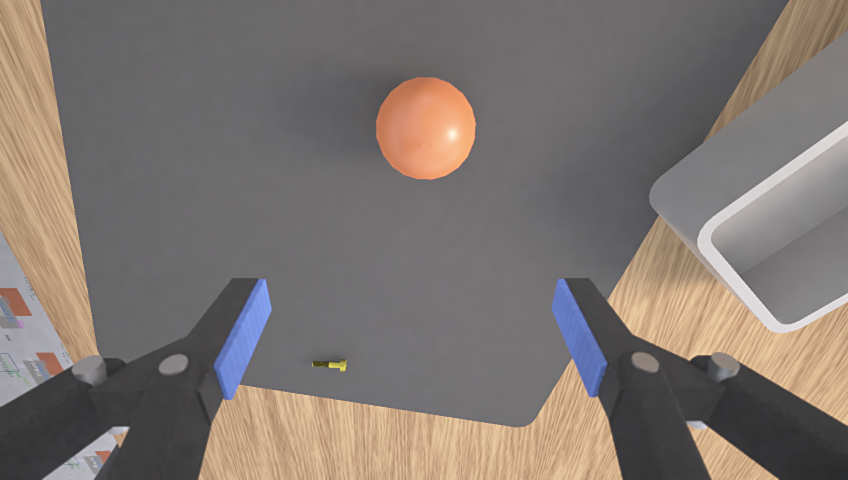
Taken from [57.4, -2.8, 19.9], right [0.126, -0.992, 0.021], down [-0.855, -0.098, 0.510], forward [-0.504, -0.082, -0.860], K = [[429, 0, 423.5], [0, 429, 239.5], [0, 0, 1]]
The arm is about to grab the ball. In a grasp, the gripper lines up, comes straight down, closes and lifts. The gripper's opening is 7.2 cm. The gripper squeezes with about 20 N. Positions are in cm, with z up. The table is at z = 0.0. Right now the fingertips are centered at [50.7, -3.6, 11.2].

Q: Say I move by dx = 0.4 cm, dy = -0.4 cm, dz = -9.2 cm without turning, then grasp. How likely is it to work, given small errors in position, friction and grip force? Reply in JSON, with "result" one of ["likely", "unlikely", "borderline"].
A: {"result": "borderline"}

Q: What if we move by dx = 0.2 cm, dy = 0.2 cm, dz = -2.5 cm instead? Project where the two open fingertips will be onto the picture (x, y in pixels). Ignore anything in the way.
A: [288, 236] and [527, 237]

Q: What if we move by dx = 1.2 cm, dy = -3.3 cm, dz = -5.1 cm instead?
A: [407, 184] and [612, 185]
